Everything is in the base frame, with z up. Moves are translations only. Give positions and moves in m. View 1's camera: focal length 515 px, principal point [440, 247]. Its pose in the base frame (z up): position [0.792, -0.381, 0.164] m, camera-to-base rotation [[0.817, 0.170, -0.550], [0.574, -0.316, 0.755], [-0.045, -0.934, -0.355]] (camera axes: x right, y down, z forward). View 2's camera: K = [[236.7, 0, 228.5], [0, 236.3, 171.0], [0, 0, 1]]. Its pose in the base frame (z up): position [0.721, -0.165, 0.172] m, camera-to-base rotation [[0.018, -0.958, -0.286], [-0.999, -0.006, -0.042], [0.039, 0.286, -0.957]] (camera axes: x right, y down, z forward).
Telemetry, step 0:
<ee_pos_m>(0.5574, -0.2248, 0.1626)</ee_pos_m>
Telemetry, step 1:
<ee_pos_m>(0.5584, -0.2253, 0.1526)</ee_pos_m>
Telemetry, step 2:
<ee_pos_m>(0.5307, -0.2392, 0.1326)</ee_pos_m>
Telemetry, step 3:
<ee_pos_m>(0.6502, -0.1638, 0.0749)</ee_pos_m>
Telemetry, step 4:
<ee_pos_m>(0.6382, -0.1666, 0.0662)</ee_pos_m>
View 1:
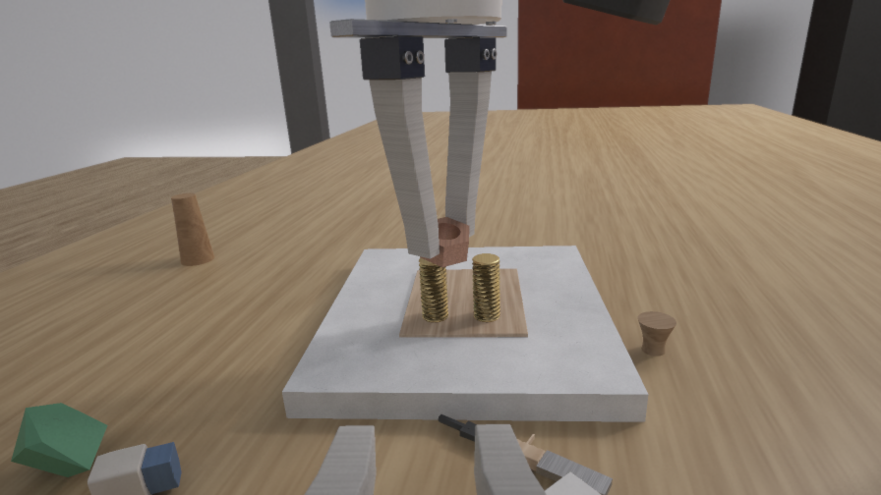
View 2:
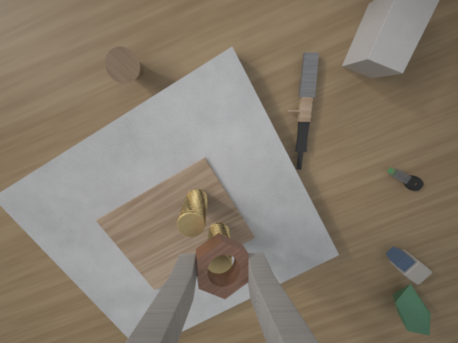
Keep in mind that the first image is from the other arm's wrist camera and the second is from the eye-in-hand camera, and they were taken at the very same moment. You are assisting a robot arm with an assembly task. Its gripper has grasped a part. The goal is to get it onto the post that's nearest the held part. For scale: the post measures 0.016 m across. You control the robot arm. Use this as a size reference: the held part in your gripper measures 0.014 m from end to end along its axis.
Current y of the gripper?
-0.1666
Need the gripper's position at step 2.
(0.5307, -0.2392, 0.1326)
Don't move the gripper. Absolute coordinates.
(0.6382, -0.1666, 0.0662)
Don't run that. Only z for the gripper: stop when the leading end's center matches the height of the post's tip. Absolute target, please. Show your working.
Now at (0.6382, -0.1666, 0.0662)
Move by (0.0000, 0.0000, -0.0061)
x: 0.6382 + 0.0000 = 0.6382
y: -0.1666 + 0.0000 = -0.1666
z: 0.0662 - 0.0061 = 0.0601
Answer: (0.6382, -0.1666, 0.0601)
